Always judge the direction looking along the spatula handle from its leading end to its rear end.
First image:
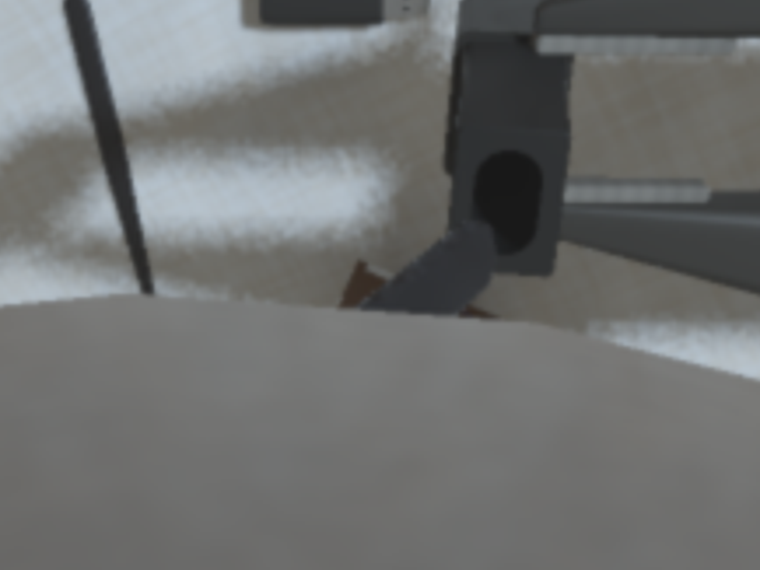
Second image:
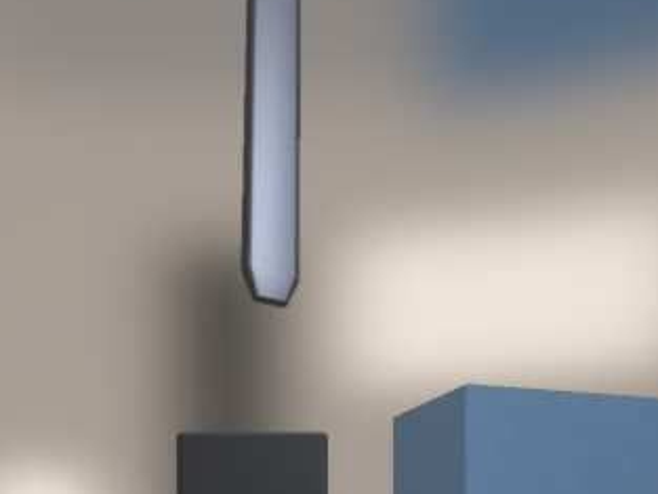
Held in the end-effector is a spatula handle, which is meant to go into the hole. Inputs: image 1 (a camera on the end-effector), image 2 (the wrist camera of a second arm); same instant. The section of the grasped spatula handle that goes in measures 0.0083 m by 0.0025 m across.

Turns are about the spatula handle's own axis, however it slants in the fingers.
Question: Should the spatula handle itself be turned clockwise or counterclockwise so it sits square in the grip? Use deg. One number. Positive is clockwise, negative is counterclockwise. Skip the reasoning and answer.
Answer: -18

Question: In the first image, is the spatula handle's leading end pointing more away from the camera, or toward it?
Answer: away
